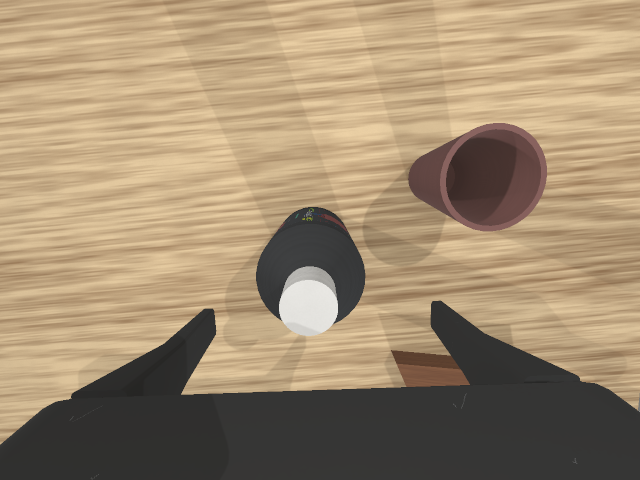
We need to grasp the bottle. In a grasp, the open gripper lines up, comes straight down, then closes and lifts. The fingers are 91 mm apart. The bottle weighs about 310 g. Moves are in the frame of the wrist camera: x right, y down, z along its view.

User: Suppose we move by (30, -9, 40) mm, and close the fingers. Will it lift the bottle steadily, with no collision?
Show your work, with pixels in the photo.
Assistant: Open fingertips: (293, 287) and (461, 281)
Their height above the table: 134 mm
Way in: a finger hits the bottle at (283, 312).
Answer: No.
